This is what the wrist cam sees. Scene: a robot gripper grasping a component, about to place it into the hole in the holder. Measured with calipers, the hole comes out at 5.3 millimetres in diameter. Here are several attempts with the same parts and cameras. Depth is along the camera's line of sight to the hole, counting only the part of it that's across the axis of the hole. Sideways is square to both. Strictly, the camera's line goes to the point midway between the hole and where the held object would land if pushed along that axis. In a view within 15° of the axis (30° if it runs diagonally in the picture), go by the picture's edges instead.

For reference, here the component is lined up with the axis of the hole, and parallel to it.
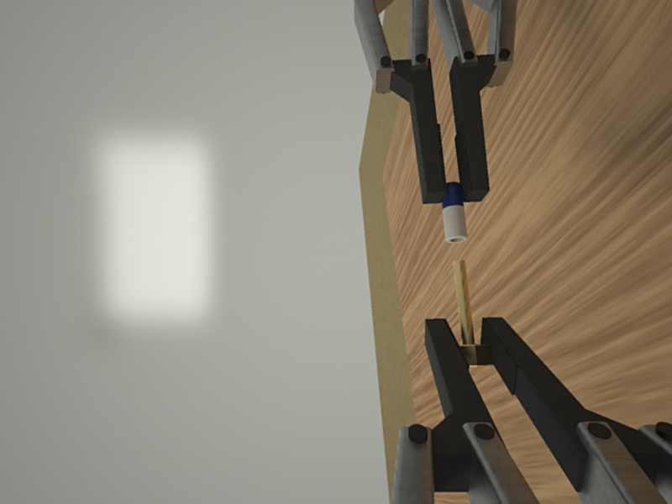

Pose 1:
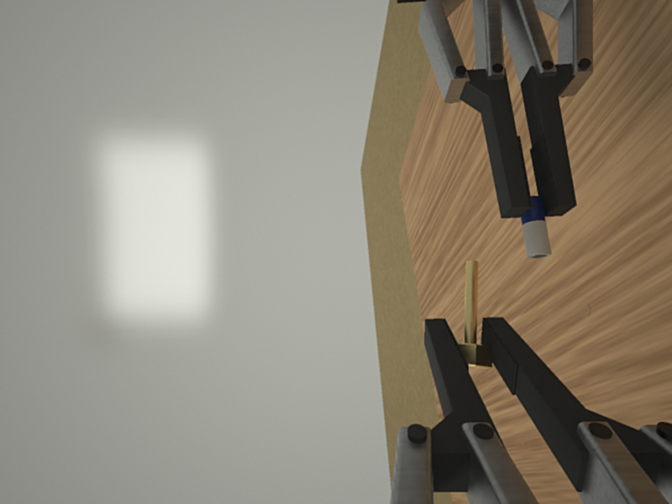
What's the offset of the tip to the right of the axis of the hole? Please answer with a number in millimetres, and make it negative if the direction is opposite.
-24.2
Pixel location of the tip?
[472, 261]

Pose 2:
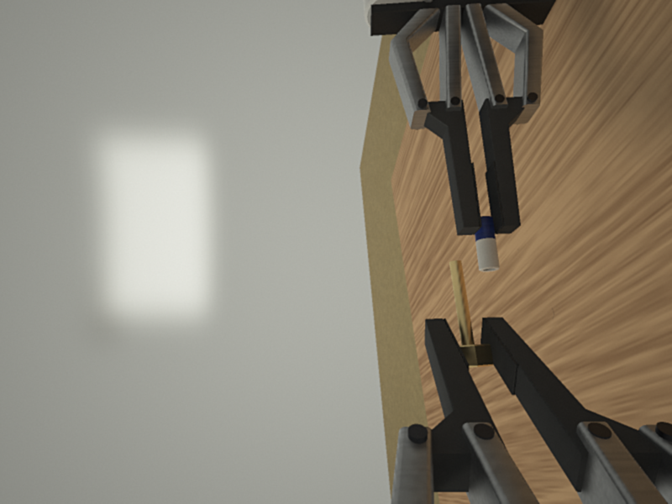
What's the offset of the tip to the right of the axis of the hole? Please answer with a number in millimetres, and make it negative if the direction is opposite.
-13.0
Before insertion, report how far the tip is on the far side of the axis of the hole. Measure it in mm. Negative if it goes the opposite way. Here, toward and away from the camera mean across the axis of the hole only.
-23.8
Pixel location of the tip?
[455, 261]

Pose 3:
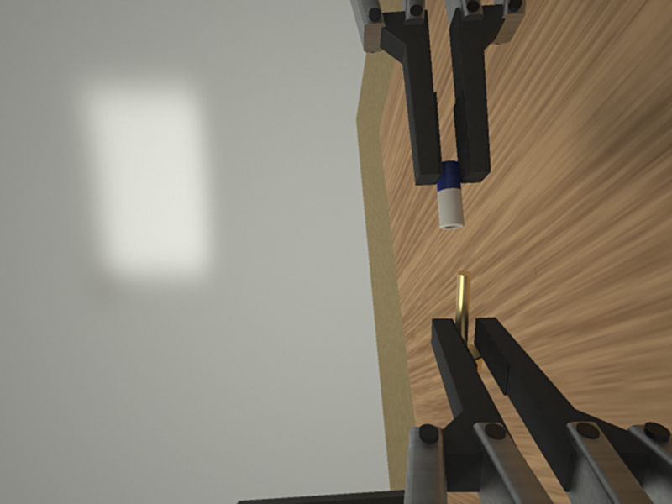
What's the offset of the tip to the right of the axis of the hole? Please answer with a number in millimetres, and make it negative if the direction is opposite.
2.9
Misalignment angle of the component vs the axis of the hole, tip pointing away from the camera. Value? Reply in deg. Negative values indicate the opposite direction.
-27
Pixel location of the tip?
[464, 273]

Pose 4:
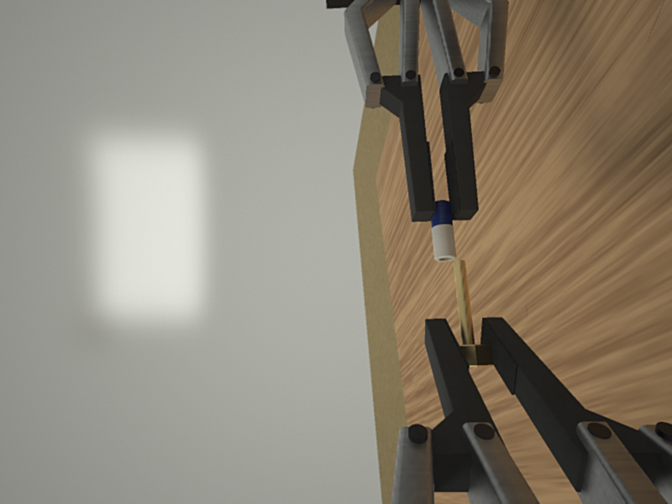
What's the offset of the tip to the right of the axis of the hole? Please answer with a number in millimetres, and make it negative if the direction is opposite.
5.0
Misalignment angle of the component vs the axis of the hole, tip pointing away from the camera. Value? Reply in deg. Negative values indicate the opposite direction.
0
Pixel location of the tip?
[459, 261]

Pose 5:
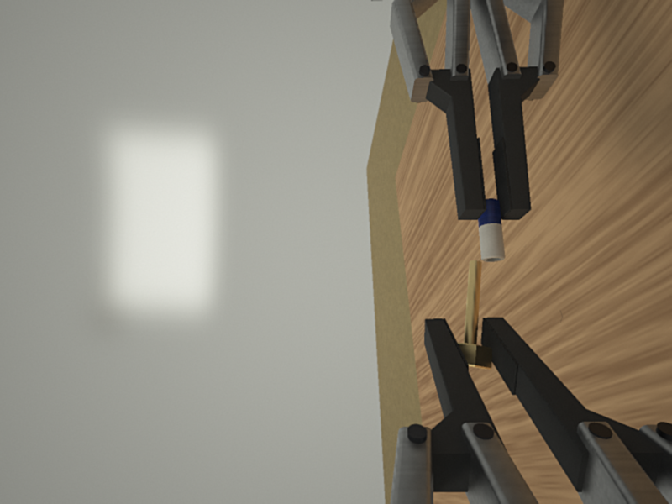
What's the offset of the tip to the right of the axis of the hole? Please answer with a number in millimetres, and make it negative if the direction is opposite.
-6.5
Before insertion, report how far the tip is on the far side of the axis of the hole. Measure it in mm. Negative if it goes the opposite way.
0.2
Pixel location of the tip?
[475, 262]

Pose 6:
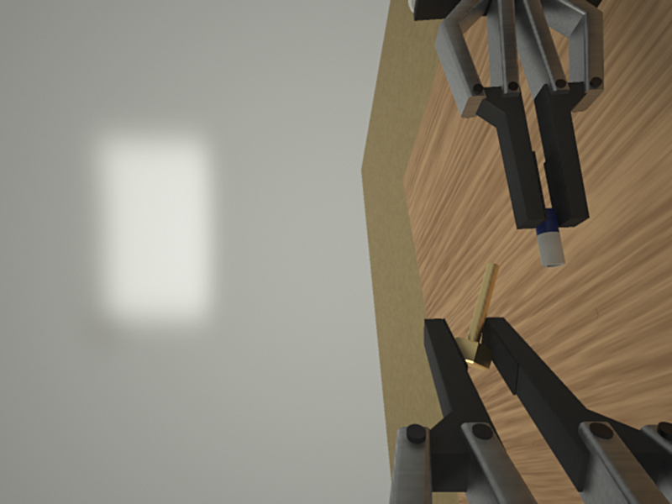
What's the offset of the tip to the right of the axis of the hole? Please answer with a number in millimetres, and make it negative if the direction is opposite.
-21.6
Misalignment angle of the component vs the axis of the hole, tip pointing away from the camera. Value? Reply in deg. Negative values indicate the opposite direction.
11
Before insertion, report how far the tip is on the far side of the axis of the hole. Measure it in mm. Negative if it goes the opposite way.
-18.5
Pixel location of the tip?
[493, 265]

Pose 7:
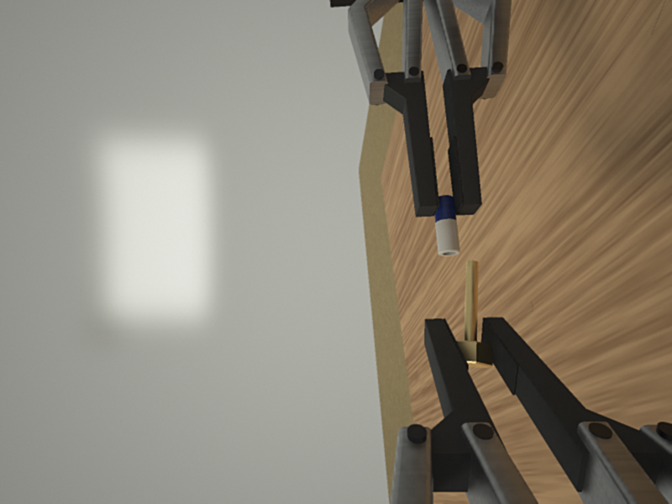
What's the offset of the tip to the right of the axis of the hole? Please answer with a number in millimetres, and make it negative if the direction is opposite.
8.4
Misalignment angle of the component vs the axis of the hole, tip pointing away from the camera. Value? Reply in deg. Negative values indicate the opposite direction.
7
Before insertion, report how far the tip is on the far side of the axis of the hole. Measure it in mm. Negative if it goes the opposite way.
3.0
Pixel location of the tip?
[472, 262]
